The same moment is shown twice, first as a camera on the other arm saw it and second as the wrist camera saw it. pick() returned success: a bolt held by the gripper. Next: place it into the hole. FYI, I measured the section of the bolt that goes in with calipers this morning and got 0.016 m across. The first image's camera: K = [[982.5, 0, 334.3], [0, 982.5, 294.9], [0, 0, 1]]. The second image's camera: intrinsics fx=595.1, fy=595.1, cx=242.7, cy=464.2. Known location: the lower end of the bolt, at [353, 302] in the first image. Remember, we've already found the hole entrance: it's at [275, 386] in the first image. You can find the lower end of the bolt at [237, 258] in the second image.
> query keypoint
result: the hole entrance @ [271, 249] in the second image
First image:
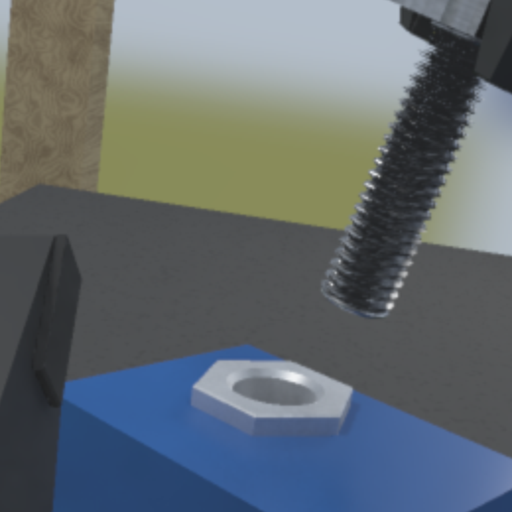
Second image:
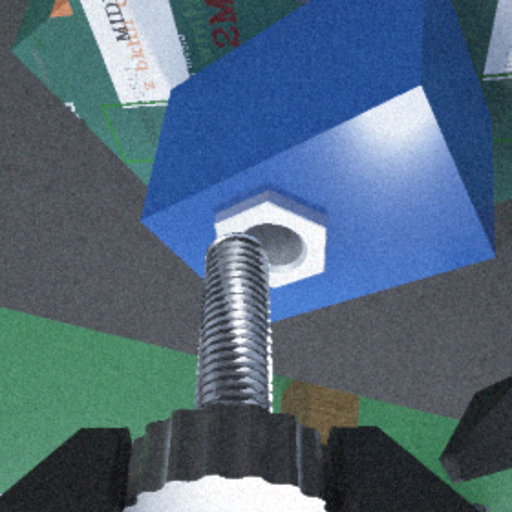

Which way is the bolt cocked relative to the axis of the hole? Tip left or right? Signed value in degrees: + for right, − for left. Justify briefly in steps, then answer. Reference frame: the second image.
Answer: Tip at [237, 258]
50 mm back along its center line: [232, 424]
If it were straight, that would be at [208, 447]
The difference has a component of 21.8 px right
At about 4.82 px/mm, that's 21.8 / 4.82 = 4.5 mm
Its rear end leans asin(4.5 / 50) = 5° that way, so its tip points left
=> -5
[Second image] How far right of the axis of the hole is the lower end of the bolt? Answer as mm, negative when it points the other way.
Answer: -8.4
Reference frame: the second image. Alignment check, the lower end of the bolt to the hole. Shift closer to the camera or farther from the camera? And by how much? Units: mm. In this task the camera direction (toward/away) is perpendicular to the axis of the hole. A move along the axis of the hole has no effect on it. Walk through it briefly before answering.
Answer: The second image: tip at [237, 258], hole at [271, 249]
The first image: tip at [353, 302], hole at [275, 386]
Let g be the gap along the axis, d the offset away from the second image's camera, and s the offset to the right in the second image
s ≈ -8.4 mm
In the second image it looks 2.9 mm out along the axis: 0.77 g + 0.64 d + 0.02 s = 2.9
In the first image it looks 13.7 mm across the axis (right is positive): -0.98 d + 0.18 s = 13.7
Solving: g = 16.9 mm, d = -15.5 mm
=> farther, 15.5 mm
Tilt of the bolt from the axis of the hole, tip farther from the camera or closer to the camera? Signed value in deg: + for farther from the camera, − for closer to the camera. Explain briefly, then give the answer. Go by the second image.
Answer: If it were straight, the bolt would be seen about 51° from end-on
It's seen about 39° from end-on
Its rear end leans 51 - 39 = 12° closer to the camera, so its tip points farther from the camera
=> 12
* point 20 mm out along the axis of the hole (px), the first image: [289, 292]
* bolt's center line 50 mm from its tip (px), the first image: [449, 79]
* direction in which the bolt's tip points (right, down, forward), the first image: [-0.37, 0.88, 0.29]
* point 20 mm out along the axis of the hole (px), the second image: [263, 310]
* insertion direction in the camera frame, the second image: [0.12, -0.93, 0.34]
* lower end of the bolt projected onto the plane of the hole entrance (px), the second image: [246, 204]
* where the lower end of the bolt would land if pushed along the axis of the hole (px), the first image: [341, 377]
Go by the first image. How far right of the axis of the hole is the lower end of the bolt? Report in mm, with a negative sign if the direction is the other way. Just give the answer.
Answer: 13.3
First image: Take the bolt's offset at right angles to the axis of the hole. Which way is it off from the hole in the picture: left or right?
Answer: Right
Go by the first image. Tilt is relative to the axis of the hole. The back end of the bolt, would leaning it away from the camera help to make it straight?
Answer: Yes
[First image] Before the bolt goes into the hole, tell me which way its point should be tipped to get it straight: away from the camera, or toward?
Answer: Toward
